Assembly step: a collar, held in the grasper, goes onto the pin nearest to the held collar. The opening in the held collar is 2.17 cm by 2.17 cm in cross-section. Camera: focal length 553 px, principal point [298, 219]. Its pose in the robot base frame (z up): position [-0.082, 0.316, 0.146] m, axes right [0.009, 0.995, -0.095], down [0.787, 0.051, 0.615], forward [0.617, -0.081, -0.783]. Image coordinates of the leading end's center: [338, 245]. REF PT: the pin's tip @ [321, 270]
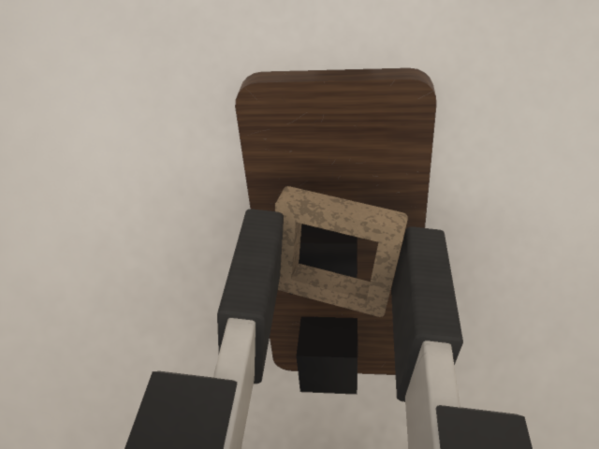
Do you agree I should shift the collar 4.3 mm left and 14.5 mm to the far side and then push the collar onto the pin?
Not yet. Tilt the collar's tail end 11 degrees right, pivoting on its leading end. Twist it 8 degrees counterclockwise, as seen from its tail end. Then make that move, and slide it straight on.
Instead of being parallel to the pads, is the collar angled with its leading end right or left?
Right
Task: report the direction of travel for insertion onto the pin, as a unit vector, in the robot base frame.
[0.00, 0.00, -1.00]
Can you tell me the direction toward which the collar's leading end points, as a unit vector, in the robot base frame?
[-0.03, 0.20, -0.98]
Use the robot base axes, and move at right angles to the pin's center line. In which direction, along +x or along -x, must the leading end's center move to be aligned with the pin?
+x
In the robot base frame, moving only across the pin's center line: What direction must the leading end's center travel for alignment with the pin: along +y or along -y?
-y
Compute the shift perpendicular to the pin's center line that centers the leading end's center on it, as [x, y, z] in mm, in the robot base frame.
[14.3, -4.7, 0.0]
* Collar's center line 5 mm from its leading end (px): [334, 257]
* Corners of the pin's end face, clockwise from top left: [283, 243], [356, 243], [356, 295], [289, 294]
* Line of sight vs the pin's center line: 43 degrees
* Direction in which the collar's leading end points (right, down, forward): [0.29, -0.61, 0.74]
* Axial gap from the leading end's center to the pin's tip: 4.9 mm
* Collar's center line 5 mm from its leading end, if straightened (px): [337, 257]
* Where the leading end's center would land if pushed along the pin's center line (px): [339, 234]
